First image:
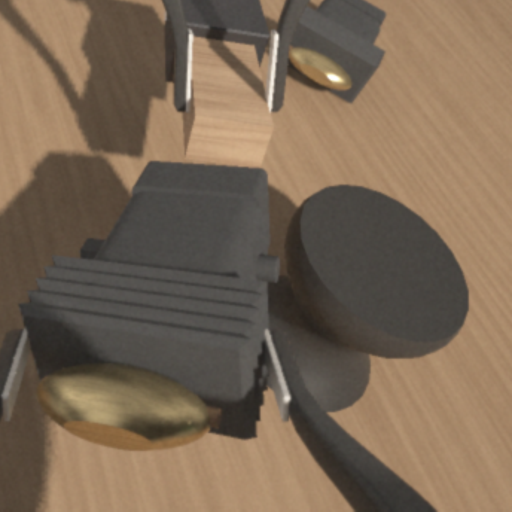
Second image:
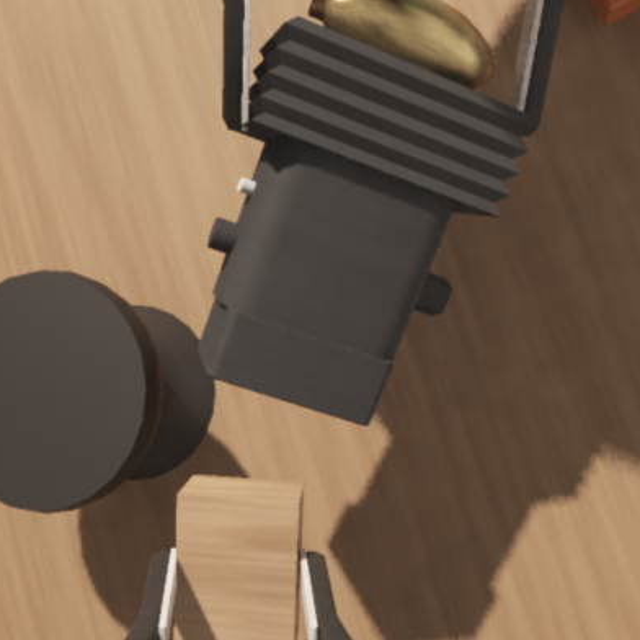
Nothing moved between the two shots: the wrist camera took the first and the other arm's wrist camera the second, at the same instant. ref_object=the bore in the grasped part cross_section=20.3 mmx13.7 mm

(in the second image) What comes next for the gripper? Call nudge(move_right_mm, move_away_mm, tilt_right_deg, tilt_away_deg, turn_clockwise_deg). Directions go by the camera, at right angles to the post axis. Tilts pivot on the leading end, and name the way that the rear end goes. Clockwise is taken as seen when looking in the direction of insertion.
nudge(-5.5, -5.5, -18, 4, 17)
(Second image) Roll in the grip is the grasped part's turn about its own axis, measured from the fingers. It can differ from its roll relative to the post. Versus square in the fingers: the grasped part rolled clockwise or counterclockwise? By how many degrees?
7° counterclockwise
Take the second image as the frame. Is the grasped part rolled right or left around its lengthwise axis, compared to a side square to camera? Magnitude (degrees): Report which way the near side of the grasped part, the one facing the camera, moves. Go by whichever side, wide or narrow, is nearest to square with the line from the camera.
15° right
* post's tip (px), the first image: [228, 143]
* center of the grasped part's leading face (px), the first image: [208, 203]
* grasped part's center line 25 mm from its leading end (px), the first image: [179, 270]
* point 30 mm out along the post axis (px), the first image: [240, 224]
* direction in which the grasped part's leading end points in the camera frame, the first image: [0.32, -0.50, 0.80]
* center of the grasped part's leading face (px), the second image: [278, 385]
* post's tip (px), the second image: [243, 488]
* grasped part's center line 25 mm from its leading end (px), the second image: [329, 248]
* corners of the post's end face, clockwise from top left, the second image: [193, 474], [304, 482], [298, 503], [176, 494]
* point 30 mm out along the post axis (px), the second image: [248, 310]
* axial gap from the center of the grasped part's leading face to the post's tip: 16.9 mm
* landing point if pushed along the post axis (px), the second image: [275, 480]
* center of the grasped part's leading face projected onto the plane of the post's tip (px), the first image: [204, 159]
